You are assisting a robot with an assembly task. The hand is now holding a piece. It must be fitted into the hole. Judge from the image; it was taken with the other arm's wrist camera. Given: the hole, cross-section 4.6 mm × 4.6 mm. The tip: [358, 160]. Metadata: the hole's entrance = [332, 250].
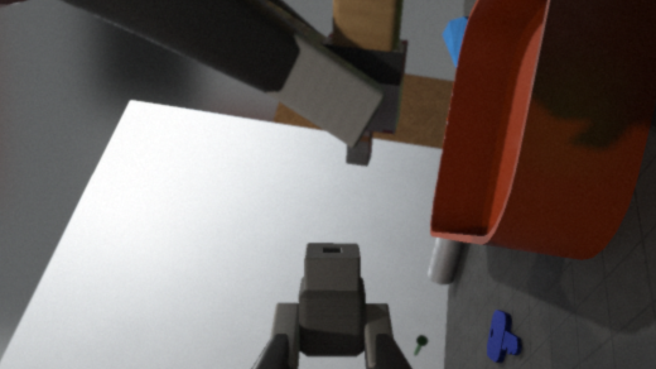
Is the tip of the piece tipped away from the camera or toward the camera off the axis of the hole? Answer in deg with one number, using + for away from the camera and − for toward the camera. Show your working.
If it were straight, the piece would be seen about 83° from end-on
It's seen about 63° from end-on
Its tail end leans 83 - 63 = 20° toward the camera, so its tip points away from the camera
Answer: 20

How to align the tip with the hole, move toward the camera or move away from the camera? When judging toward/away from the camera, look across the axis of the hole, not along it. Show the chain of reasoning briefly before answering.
Tip at [358, 160], hole at [332, 250]
Gap along the axis ≈ 25.6 mm
Pushed straight in, it lands at [355, 287]
Its miss has a component of 36.3 px toward the camera
Scale that way ≈ 1.35 px/mm
Offset = 36.3 / 1.35 = 26.9 mm
Answer: away

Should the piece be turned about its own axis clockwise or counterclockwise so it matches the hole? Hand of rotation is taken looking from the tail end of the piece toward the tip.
counterclockwise

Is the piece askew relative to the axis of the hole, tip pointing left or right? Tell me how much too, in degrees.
left, 2°

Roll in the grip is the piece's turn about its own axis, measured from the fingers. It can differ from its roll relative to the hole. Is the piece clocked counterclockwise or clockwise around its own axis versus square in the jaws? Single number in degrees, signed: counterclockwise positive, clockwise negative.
-6
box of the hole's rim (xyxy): [323, 247, 341, 252]
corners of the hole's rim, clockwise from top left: [323, 247], [341, 247], [341, 252], [323, 252]
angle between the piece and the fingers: 63°
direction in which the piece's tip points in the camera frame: [-0.05, 0.72, 0.69]
